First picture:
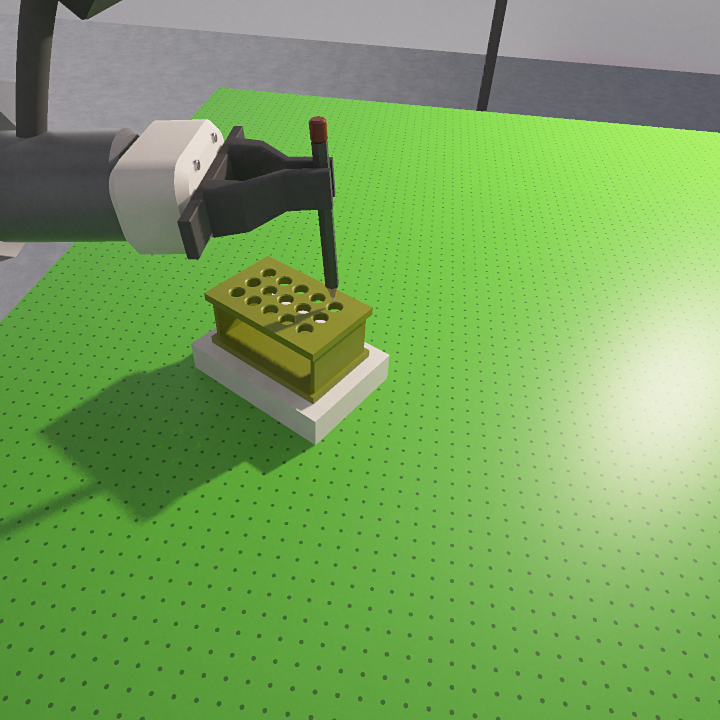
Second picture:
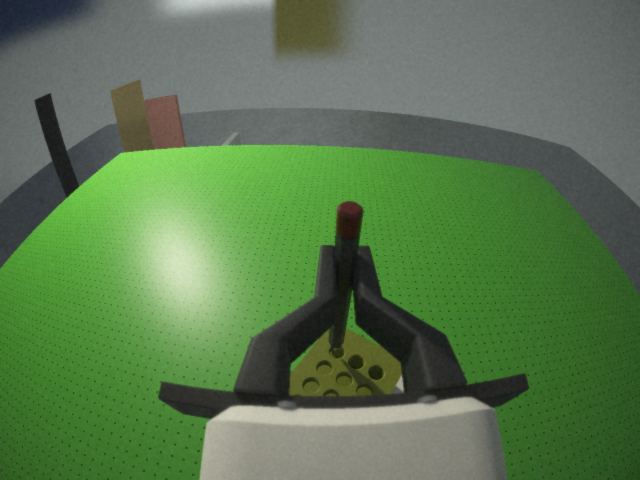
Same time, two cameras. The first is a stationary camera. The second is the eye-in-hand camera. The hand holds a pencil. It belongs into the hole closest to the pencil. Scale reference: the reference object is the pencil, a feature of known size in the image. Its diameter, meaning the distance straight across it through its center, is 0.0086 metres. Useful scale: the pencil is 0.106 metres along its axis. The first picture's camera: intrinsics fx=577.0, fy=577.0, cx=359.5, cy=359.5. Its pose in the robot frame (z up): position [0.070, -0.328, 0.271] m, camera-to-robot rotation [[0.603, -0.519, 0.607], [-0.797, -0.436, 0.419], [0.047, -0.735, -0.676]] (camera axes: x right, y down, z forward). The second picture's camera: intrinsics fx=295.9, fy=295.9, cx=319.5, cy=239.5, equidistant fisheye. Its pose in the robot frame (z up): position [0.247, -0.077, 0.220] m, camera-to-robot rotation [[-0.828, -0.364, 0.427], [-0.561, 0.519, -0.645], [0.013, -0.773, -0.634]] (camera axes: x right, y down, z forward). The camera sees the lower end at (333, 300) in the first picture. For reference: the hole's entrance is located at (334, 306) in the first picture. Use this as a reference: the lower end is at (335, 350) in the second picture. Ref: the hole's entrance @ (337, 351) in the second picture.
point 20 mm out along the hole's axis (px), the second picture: (339, 334)
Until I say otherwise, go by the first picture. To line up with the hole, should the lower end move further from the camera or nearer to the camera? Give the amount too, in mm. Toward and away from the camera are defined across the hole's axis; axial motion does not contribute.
2 mm nearer
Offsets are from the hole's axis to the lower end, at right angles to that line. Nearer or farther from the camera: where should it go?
nearer
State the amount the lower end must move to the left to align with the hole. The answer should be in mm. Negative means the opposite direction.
-1
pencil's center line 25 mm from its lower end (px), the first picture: (330, 264)
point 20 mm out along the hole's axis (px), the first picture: (335, 278)
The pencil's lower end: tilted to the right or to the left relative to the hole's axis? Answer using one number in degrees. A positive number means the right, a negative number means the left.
5
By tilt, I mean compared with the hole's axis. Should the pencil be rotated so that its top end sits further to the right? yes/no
yes
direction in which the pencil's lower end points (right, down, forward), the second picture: [-0.01, 0.71, 0.70]
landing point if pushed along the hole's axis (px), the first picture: (333, 305)
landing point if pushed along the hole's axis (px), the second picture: (334, 352)
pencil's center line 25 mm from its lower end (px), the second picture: (337, 330)
